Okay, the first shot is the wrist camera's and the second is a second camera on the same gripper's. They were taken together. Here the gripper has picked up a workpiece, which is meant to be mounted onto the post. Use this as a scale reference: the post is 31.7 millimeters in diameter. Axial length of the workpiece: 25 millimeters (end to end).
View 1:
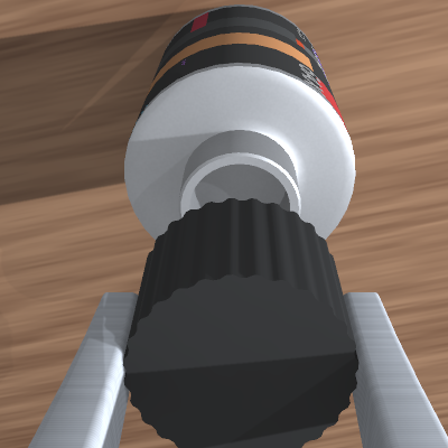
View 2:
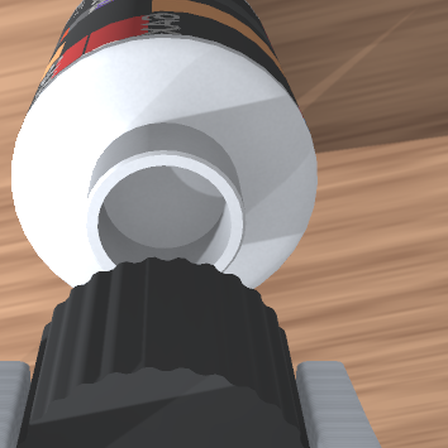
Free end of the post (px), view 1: x=239, y=209
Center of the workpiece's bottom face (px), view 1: x=240, y=283
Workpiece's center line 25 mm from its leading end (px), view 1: x=241, y=374
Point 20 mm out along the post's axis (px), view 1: x=239, y=253
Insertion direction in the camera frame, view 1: [0.00, -0.38, 0.92]
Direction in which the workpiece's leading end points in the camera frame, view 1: [-0.01, -0.37, 0.93]
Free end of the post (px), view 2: x=164, y=226
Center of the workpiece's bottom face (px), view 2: x=163, y=364
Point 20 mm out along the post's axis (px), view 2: x=164, y=281
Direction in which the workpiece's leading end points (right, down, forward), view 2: [0.01, -0.40, 0.92]
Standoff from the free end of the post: 37.3 mm
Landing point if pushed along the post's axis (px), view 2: x=163, y=246
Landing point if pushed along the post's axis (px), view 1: x=240, y=194
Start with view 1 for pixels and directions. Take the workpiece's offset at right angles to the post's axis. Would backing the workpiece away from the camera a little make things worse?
No
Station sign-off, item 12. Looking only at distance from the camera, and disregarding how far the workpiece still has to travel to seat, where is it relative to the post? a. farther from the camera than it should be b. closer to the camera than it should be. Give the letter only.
b
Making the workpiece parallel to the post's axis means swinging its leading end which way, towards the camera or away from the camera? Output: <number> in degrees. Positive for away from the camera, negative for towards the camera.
-1
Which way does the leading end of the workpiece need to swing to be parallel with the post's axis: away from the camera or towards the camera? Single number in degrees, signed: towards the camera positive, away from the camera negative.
1
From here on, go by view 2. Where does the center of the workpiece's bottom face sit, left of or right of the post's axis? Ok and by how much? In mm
Left, 0.2 mm
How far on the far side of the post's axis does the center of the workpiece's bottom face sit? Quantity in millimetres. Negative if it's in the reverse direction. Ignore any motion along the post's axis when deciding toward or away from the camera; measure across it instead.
4.3
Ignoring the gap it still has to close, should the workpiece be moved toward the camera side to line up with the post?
Yes
